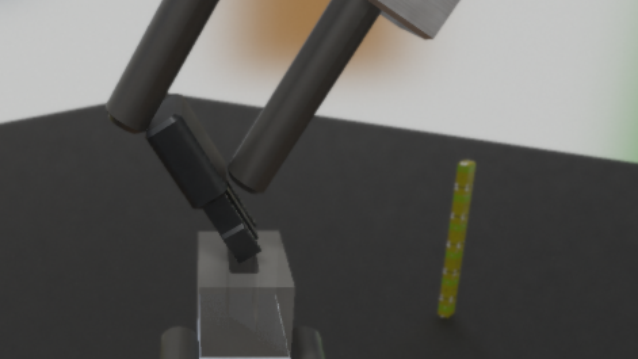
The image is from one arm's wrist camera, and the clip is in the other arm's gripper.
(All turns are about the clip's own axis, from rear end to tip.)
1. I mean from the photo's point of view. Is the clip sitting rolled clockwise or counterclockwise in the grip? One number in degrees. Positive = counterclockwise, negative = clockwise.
-25
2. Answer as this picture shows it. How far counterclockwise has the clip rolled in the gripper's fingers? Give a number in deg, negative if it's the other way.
-25
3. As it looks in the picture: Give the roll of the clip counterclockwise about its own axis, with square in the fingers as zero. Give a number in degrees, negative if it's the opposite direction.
-25
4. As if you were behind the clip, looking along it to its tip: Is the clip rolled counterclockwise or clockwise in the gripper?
Clockwise
